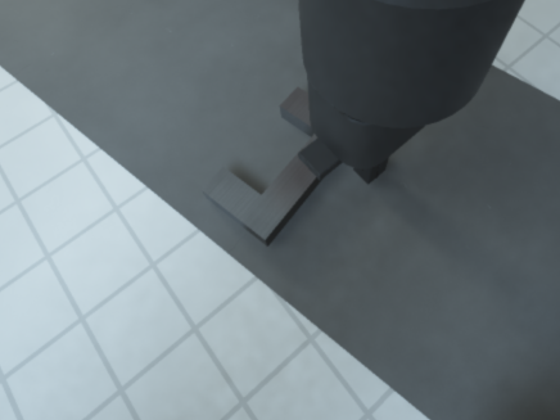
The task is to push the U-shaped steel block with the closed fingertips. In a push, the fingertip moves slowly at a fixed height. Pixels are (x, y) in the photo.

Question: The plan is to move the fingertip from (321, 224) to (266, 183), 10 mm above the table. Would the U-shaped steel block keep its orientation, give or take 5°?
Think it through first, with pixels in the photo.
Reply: In the photo, it goes mostly left.
The center of mass is at (290, 166).
The push's line passes below the center of mass.
Pushing left, below the center of mass, turns it clockwise.
Answer: No.
